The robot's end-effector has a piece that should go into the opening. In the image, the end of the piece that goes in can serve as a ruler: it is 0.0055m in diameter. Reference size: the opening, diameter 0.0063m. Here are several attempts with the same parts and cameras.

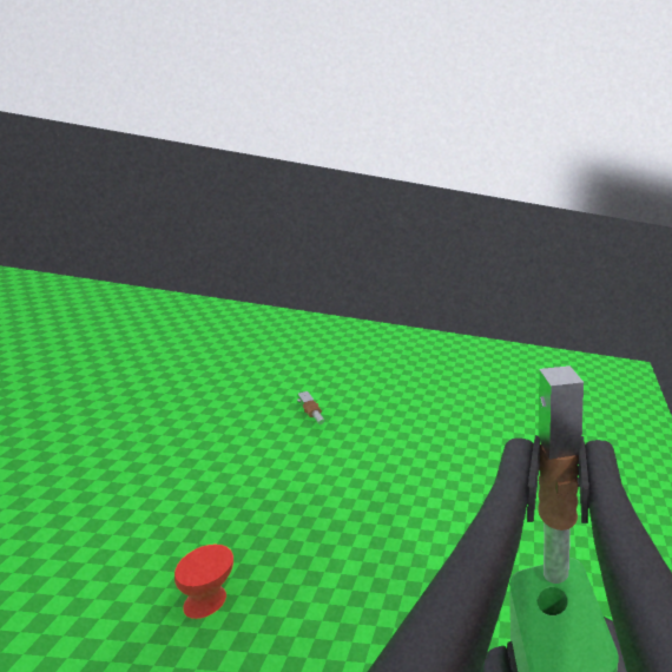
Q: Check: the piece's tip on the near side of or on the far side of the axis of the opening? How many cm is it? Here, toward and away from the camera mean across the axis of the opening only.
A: Far side, 0.35 cm

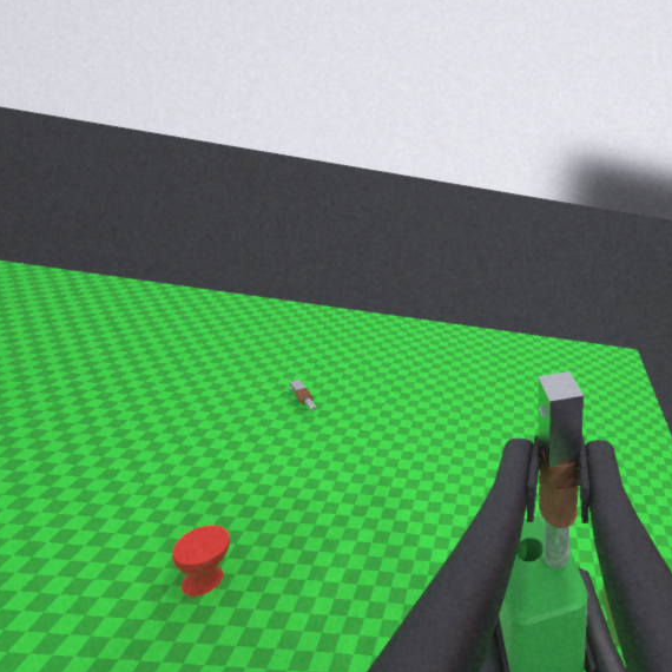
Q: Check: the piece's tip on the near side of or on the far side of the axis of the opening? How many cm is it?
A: Near side, 0.39 cm

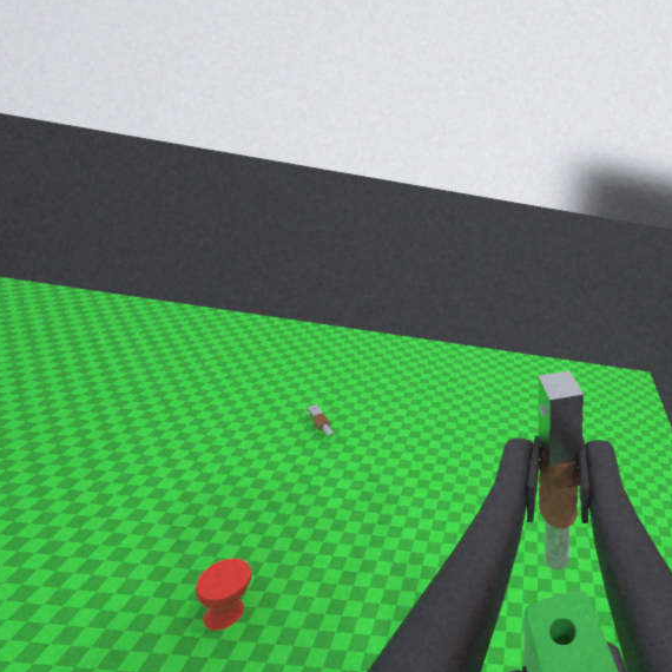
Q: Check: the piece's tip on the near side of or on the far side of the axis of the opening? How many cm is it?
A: Near side, 0.01 cm

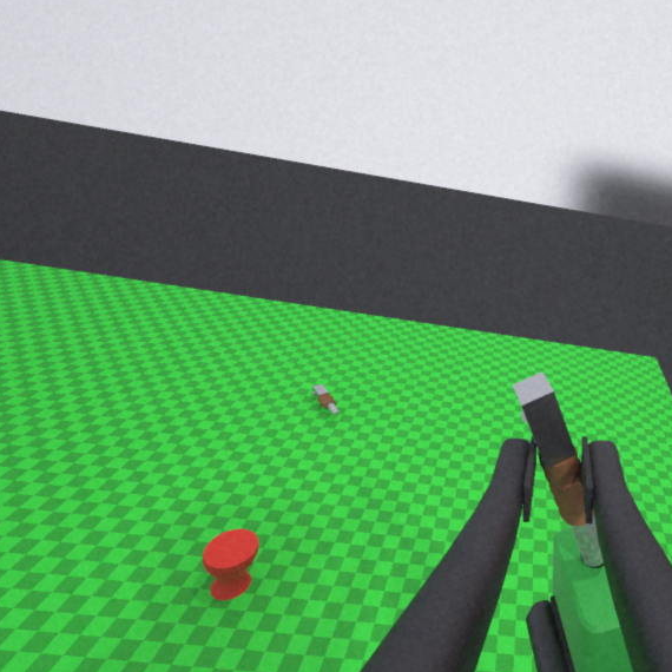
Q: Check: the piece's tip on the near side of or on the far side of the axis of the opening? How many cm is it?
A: Near side, 0.23 cm

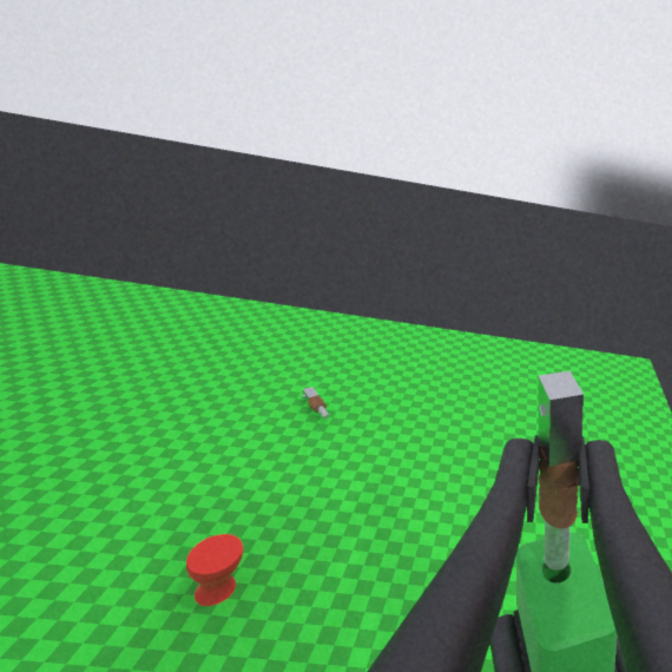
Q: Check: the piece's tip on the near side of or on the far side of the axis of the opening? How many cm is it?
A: 0.00 cm
